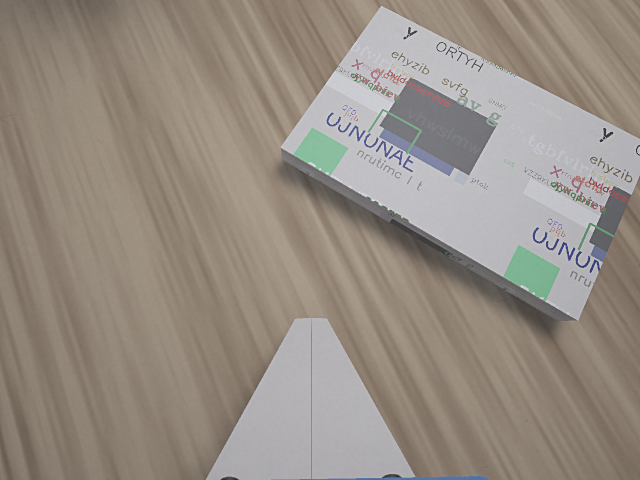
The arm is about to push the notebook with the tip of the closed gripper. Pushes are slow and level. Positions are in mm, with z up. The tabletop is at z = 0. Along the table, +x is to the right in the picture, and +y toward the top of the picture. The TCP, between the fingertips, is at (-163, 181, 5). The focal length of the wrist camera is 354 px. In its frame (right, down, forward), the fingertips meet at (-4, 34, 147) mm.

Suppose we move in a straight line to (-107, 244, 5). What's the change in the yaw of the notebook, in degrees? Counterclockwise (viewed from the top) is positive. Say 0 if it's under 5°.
0
